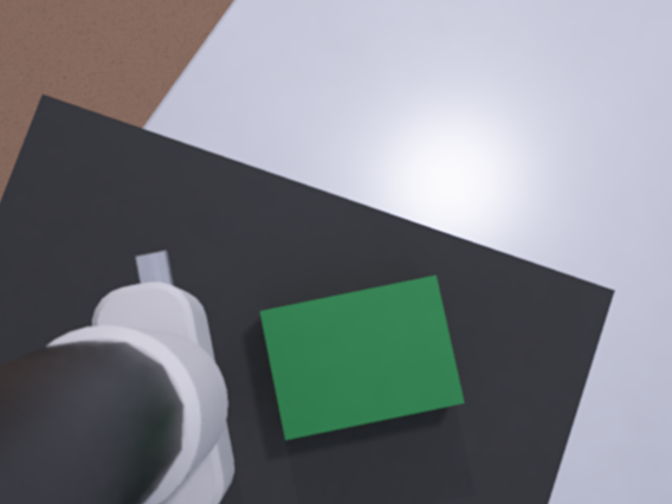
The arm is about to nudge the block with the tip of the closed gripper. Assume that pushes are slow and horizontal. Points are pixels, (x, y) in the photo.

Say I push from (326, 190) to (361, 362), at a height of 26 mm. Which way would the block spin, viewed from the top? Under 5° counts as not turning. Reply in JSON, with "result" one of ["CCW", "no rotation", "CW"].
{"result": "no rotation"}
